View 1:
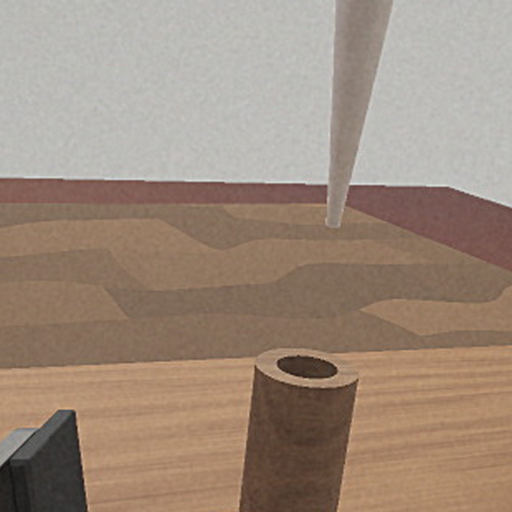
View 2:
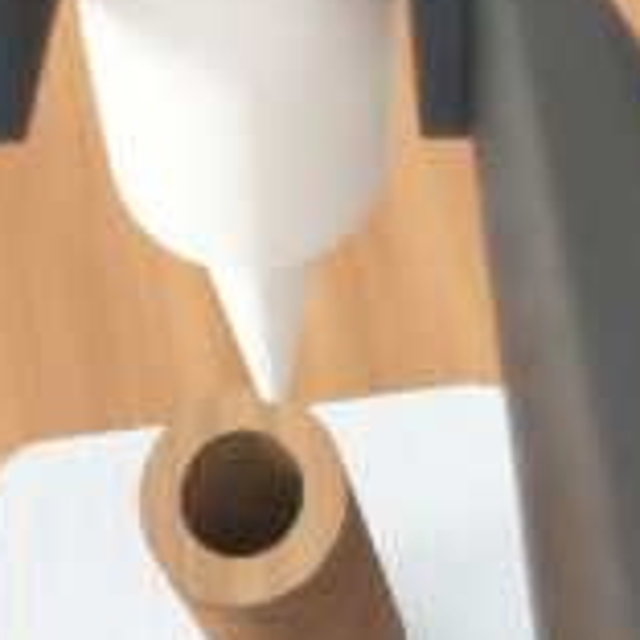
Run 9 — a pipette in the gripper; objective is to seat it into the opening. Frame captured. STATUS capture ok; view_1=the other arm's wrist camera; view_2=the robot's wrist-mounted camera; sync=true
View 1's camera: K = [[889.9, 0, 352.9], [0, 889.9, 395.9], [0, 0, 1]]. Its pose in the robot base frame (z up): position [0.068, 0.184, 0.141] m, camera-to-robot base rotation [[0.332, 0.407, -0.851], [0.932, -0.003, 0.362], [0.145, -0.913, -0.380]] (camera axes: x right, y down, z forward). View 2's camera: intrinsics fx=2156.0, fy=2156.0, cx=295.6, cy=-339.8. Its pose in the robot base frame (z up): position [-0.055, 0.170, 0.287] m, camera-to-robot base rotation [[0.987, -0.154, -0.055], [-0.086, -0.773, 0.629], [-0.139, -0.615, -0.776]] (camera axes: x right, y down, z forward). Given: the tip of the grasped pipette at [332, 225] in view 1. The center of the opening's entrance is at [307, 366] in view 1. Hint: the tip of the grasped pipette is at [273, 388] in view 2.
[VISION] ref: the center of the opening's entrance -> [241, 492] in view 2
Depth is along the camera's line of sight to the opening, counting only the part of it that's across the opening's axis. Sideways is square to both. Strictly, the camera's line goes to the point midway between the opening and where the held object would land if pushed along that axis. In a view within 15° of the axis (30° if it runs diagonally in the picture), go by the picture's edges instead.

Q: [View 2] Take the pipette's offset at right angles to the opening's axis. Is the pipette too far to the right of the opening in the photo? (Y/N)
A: Y
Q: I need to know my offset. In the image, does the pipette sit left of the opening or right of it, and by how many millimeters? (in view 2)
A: Right of it, 6.4 mm
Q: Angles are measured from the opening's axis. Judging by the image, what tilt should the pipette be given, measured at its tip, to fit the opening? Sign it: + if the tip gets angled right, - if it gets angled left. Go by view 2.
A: 5°
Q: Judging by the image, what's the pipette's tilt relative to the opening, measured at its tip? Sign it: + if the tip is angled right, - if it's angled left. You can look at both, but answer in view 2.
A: -5°
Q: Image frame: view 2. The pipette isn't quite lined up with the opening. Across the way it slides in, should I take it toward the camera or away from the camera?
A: away
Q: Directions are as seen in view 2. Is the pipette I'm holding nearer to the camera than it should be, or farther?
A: It's nearer than it should be.
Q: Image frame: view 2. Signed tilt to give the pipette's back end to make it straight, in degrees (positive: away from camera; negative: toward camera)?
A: +5°
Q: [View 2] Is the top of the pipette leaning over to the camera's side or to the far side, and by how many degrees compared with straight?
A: To the camera's side, 5 degrees.
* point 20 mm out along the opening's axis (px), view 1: [320, 266]
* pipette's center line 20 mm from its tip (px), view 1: [349, 107]
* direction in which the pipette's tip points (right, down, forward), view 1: [-0.14, 0.86, 0.49]
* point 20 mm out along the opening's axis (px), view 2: [205, 421]
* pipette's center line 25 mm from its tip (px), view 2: [264, 279]
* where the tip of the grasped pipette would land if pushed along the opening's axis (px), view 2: [319, 498]
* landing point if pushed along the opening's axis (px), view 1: [311, 381]
